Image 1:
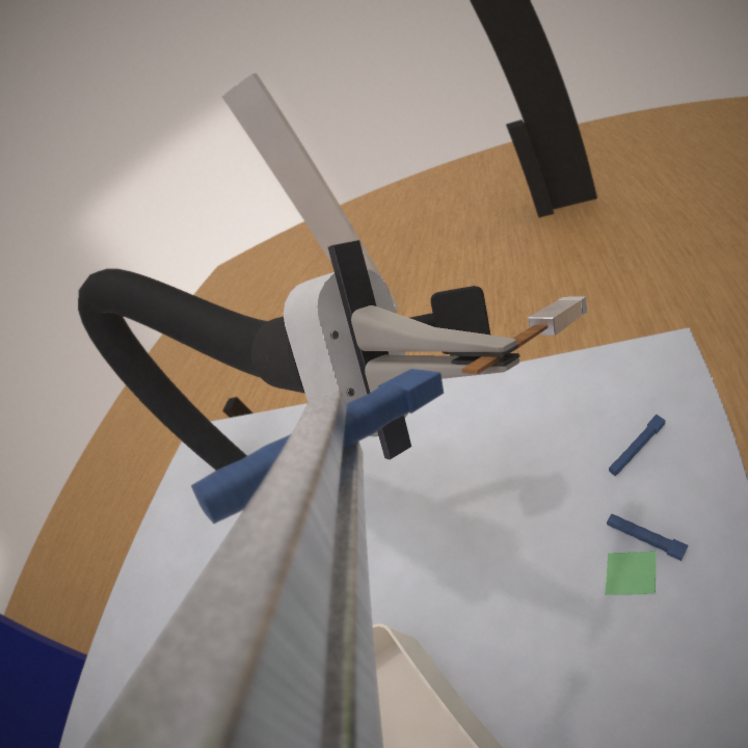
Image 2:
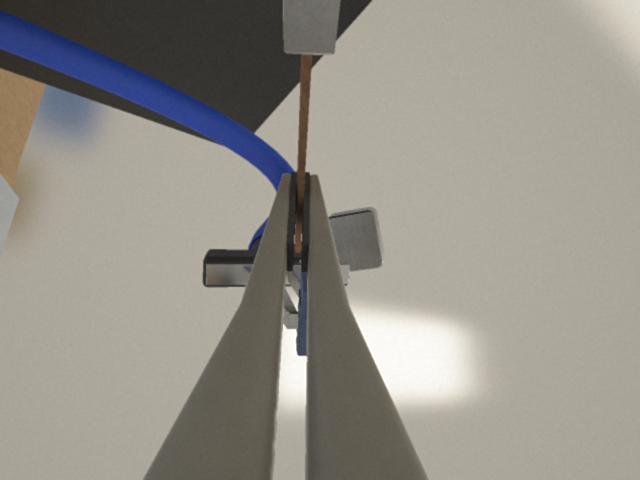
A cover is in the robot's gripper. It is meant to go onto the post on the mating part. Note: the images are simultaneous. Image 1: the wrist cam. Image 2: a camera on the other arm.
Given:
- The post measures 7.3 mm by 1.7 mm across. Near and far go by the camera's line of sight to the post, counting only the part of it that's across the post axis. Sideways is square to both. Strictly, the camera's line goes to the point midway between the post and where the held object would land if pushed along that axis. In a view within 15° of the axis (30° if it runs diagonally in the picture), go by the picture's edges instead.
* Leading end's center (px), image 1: (427, 380)
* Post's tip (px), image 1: (469, 371)
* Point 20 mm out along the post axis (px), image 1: (437, 391)
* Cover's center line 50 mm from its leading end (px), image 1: (304, 449)
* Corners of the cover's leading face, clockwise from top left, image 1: (411, 368), (441, 371), (444, 393), (414, 388)
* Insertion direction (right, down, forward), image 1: [0.71, -0.36, 0.61]
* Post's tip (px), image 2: (297, 244)
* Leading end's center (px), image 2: (311, 278)
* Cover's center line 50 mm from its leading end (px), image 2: (305, 327)
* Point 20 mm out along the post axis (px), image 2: (296, 274)
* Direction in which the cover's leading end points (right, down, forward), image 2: [0.08, -0.61, -0.79]
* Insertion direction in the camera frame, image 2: [0.08, -0.61, -0.79]
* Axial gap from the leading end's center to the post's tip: 25.7 mm
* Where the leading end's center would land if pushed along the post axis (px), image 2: (315, 240)
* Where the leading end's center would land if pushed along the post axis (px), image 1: (470, 356)
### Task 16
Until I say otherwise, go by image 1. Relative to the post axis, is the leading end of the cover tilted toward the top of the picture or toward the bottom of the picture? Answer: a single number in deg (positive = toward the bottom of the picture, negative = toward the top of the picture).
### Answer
0
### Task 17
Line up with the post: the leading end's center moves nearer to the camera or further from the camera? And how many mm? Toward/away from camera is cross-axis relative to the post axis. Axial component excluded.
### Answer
Further, 4.3 mm
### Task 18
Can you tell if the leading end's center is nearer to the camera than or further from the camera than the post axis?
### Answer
Nearer
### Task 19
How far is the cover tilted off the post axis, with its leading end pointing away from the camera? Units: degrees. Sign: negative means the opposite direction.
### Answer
0
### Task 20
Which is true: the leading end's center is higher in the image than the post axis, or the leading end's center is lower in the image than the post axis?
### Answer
Higher
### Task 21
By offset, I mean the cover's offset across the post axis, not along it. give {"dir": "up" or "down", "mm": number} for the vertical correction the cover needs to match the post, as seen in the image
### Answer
{"dir": "down", "mm": 4.9}
